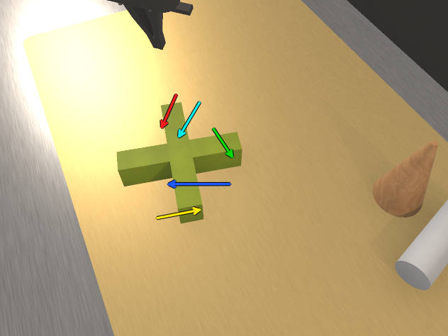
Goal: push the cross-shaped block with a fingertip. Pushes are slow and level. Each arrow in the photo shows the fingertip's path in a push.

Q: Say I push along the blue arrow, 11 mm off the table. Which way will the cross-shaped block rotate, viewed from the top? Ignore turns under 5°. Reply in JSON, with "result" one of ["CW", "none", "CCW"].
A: {"result": "CW"}

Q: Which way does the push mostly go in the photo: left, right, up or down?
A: left

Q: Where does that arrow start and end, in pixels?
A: From (229, 184) to (169, 184)
